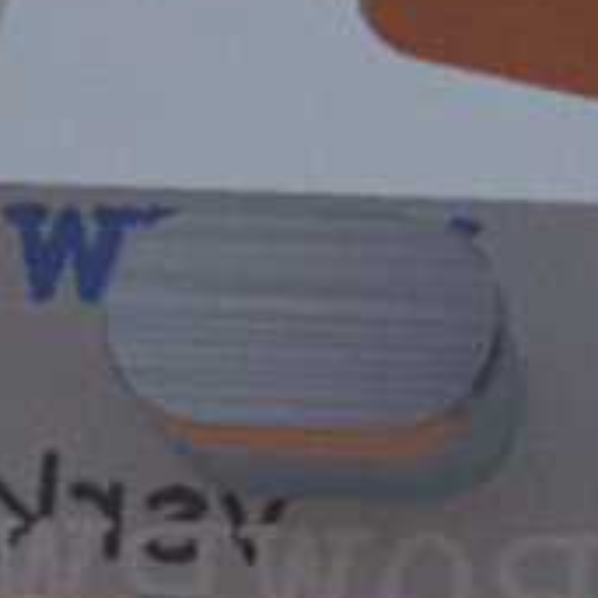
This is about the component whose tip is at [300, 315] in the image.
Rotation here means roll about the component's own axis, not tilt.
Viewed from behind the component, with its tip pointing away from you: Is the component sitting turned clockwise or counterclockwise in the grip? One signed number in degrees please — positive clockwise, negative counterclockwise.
13
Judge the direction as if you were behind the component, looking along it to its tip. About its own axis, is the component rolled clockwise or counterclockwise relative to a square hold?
Clockwise
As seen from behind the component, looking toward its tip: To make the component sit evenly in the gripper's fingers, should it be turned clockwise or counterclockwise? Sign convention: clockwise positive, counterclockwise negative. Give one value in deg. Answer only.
-13
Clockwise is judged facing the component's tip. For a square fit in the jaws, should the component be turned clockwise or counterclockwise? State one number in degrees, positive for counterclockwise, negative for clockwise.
-13
